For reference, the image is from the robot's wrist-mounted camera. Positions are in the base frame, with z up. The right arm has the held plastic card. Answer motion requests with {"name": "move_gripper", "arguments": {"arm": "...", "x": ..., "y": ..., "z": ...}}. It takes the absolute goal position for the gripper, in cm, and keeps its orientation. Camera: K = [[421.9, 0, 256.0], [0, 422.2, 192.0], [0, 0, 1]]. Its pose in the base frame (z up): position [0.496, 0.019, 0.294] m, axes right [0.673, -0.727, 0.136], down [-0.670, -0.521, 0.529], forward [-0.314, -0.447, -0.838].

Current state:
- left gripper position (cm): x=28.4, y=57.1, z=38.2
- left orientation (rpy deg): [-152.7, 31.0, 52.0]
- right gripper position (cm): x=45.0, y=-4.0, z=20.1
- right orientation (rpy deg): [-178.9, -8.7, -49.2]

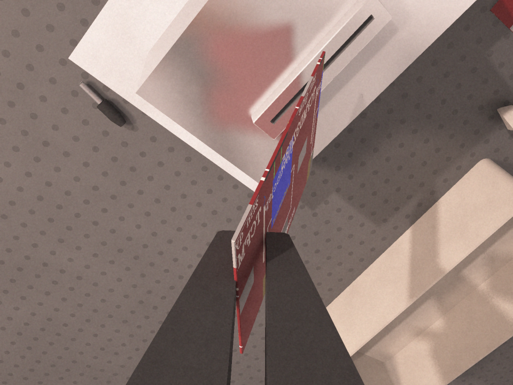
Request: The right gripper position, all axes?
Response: x=45.0, y=-4.0, z=20.1
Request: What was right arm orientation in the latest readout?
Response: [-178.9, -8.7, -49.2]
